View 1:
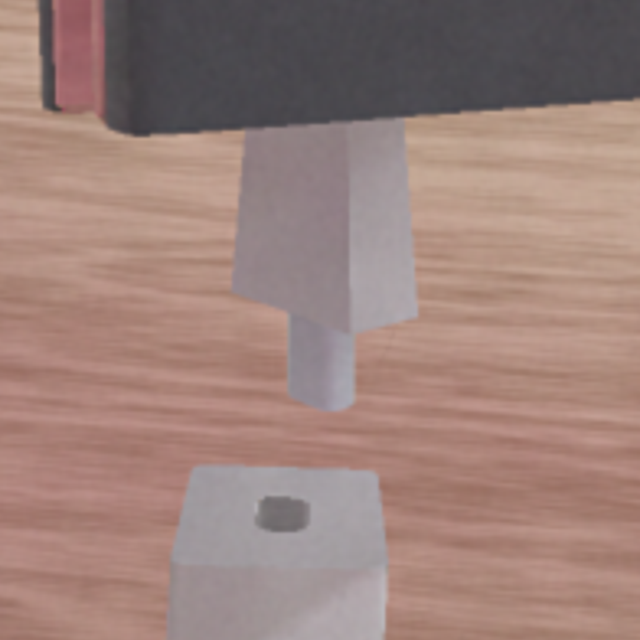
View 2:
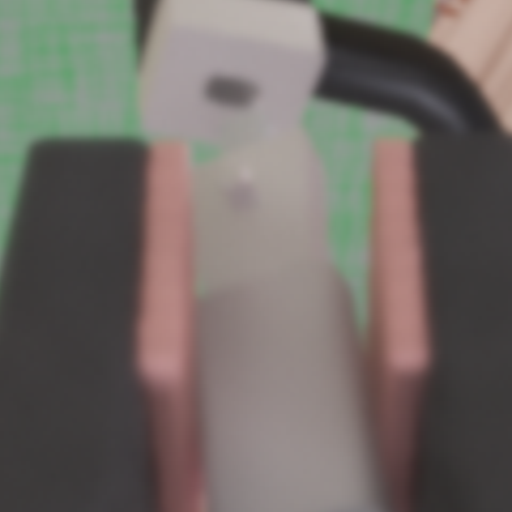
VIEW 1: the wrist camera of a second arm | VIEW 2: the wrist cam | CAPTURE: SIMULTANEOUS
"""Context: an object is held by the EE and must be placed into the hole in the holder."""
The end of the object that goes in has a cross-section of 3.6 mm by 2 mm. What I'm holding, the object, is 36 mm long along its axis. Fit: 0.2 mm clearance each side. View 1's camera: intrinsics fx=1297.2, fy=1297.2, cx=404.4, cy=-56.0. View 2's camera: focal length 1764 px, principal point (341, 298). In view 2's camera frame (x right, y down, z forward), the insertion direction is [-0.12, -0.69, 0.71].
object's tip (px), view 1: (320, 399)
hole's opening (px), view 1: (282, 512)
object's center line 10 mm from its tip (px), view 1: (322, 191)
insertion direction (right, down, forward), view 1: [-0.06, 1.00, -0.02]
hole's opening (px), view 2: (231, 92)
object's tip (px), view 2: (244, 124)
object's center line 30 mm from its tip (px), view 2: (293, 473)
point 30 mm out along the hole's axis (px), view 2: (271, 401)
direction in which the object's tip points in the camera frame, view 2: [-0.13, -0.73, 0.67]
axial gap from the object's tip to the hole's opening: 6 mm
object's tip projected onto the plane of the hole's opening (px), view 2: (237, 76)
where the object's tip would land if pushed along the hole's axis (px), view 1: (313, 514)
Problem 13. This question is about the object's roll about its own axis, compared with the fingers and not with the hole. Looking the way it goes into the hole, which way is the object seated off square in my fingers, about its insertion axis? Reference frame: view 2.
Counterclockwise
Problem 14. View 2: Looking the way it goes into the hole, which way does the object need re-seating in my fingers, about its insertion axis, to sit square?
Clockwise
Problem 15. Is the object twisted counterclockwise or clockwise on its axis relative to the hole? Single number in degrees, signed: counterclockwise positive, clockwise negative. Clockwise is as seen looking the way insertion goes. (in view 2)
39.3
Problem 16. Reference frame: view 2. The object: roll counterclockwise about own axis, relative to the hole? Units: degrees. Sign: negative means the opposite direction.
39.3
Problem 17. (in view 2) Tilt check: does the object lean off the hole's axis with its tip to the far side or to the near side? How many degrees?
near side, 3.2°
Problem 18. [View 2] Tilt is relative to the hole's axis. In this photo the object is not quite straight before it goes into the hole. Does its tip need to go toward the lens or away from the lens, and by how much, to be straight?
Away from the lens, 3.2°
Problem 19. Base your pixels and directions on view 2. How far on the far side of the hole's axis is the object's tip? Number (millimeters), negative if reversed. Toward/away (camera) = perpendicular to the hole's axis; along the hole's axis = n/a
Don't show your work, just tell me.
-1
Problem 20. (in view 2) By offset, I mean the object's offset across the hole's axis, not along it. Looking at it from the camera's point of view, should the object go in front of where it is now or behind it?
behind
